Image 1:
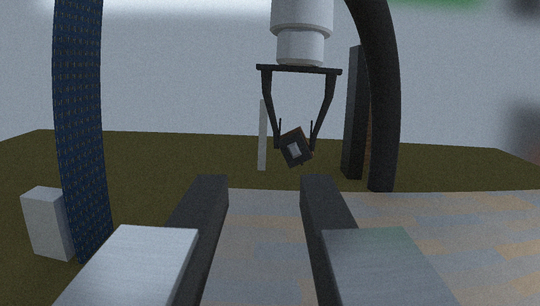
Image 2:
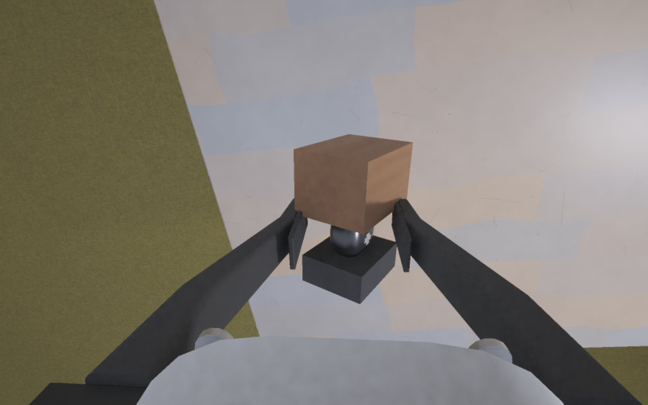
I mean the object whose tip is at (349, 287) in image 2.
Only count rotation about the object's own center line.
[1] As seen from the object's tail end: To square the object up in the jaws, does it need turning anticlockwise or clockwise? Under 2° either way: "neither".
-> anticlockwise

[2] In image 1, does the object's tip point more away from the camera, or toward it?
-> toward

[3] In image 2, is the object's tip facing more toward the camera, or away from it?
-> away

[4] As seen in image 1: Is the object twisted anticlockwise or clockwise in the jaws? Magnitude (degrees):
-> anticlockwise, 30°

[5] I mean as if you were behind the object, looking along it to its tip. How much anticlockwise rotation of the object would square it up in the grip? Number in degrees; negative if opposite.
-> 30
